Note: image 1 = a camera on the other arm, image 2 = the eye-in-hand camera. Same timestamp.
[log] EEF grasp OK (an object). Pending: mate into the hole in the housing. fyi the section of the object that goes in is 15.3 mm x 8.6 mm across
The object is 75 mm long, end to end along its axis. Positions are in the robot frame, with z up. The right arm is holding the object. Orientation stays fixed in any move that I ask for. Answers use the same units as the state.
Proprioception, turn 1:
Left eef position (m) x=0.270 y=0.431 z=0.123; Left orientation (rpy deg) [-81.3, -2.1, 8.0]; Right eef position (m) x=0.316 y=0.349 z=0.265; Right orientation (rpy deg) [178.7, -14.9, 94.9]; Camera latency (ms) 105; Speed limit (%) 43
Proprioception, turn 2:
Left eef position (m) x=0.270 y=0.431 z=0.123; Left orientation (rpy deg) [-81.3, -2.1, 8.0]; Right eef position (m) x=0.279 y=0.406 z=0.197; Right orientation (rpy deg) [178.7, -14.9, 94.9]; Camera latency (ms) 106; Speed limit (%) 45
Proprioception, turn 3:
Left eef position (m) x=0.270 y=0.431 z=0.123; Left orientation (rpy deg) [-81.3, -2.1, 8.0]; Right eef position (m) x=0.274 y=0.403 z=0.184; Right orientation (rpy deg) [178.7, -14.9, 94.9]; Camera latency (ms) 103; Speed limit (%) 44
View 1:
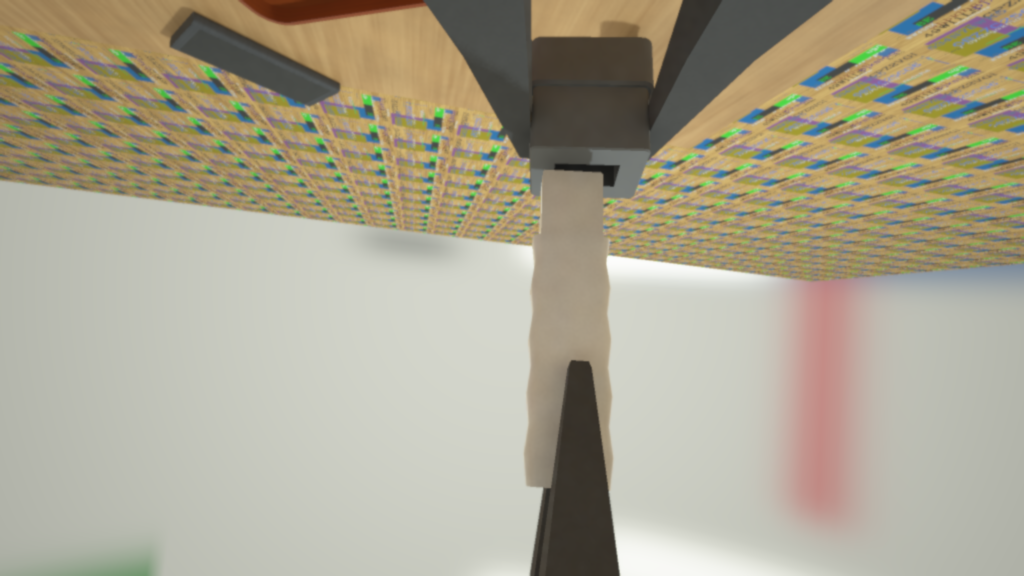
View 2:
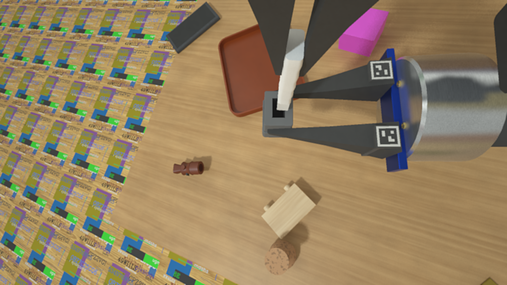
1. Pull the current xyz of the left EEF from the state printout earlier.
x=0.270 y=0.431 z=0.123
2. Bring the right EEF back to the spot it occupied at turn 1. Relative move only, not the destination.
x=0.042 y=-0.054 z=0.081
